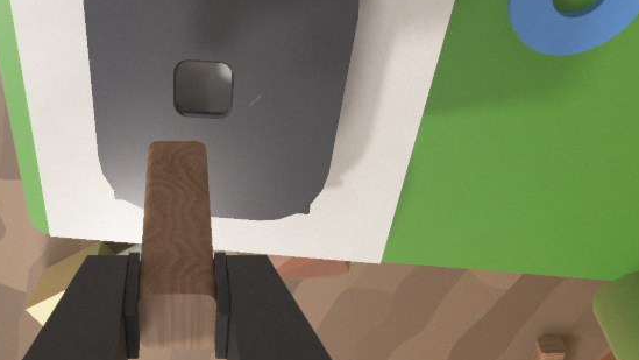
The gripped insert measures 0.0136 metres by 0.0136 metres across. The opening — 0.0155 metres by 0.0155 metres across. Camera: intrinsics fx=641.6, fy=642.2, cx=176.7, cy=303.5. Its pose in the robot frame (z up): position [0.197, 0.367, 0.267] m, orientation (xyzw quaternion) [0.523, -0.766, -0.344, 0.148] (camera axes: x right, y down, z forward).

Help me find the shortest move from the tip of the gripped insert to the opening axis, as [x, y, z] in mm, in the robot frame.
[-1.0, -1.6, 0.0]
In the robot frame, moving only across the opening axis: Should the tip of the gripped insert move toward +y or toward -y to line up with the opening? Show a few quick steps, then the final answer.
Move to the right ≈ 1.9 mm, along [-0.59, -0.81, 0.00]
Move further from the camera ≈ -0.1 mm, along [-0.81, 0.59, 0.00]
y: 1.9 × -0.81 + -0.1 × 0.59 = -1.6 mm
=> -y
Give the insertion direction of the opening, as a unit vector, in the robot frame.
[0.00, 0.00, -1.00]
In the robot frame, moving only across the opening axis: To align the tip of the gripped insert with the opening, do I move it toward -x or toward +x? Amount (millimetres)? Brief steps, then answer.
Move to the right ≈ 1.9 mm, along [-0.59, -0.81, 0.00]
Move further from the camera ≈ -0.1 mm, along [-0.81, 0.59, 0.00]
x: 1.9 × -0.59 + -0.1 × -0.81 = -1.0 mm
=> 1.0 mm -x
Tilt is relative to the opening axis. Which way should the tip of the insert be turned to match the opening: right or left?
Right
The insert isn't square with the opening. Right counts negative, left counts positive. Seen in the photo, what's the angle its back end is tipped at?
-7°
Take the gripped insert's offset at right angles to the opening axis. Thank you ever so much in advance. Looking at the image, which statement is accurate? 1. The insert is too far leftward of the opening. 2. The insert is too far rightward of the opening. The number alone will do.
1
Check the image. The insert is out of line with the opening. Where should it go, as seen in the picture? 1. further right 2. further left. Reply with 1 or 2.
1
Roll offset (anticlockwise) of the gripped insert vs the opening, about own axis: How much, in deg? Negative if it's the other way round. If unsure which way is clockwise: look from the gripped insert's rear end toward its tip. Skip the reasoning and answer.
0
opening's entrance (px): (203, 90)
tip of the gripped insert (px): (177, 167)
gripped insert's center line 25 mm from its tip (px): (177, 231)
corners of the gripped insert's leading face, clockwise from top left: (147, 141), (206, 141), (205, 191), (149, 191)
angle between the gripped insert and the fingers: 0 degrees
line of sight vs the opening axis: 26 degrees
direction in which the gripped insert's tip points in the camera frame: [0.00, -0.69, 0.73]
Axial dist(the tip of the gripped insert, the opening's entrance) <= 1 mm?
no
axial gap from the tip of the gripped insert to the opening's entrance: 41.9 mm
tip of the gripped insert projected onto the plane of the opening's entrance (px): (196, 88)
